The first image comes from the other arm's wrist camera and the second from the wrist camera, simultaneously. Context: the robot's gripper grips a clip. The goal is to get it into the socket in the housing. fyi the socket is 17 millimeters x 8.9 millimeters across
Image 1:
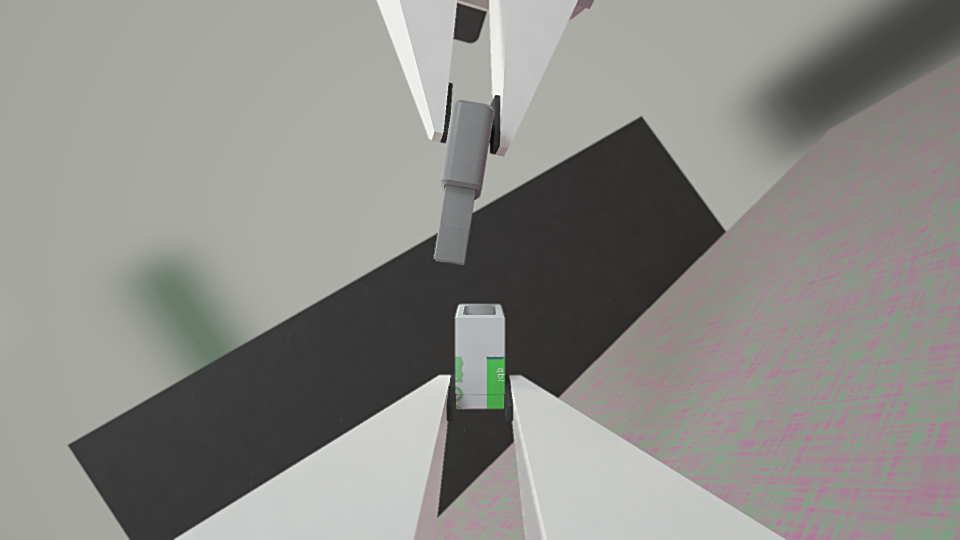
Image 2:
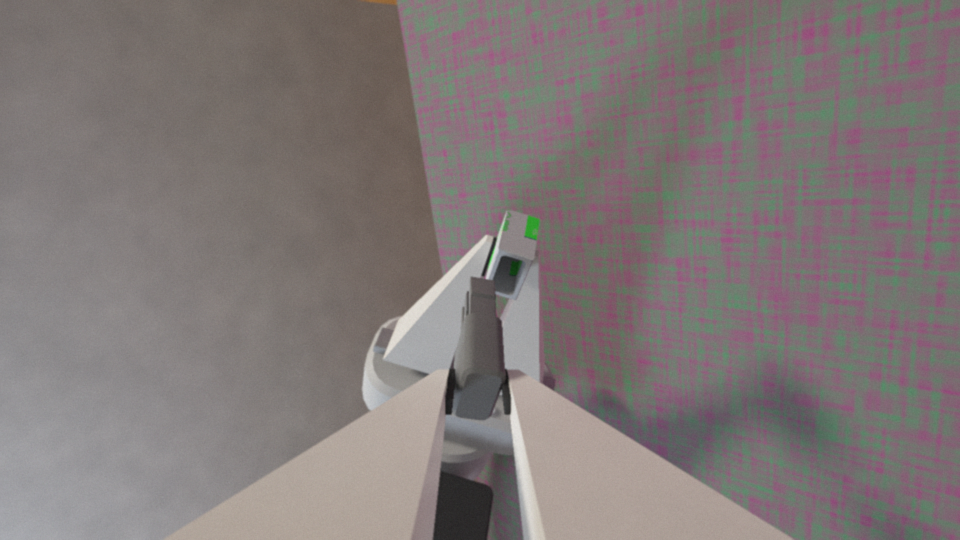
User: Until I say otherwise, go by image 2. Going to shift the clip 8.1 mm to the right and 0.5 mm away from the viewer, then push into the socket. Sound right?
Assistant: No. Tilt the clip's tail end 9.4 deg to the left and 5.2 deg away from the viewer, pivoting on its tip. Then make that move, and push it straight in.
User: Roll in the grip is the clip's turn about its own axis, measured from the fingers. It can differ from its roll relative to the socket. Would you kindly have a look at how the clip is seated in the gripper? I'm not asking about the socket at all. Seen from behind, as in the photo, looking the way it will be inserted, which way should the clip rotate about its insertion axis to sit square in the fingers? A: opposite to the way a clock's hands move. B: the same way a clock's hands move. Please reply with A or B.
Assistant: A
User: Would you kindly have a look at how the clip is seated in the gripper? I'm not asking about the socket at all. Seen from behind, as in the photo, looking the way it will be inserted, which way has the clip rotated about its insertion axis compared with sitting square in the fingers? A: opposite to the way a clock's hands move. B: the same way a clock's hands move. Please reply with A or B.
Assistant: B
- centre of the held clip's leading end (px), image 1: (449, 261)
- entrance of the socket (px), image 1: (480, 309)
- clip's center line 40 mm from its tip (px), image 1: (472, 117)
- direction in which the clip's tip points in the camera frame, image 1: [-0.15, 0.99, -0.03]
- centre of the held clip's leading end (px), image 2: (477, 295)
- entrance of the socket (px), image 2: (507, 276)
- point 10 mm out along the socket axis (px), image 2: (503, 295)
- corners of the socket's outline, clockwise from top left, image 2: (501, 254), (527, 261), (512, 296), (488, 289)
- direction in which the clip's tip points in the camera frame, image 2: [0.00, -0.60, 0.80]
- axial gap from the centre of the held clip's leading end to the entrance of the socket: 13.1 mm
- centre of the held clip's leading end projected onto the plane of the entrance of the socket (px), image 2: (484, 269)
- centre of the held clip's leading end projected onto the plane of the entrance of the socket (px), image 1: (450, 309)
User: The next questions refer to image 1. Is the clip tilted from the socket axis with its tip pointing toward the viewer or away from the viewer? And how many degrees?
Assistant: toward, 5.8 deg
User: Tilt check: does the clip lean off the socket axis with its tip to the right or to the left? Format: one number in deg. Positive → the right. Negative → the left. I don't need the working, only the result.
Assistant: -9.0
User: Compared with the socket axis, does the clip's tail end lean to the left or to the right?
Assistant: right
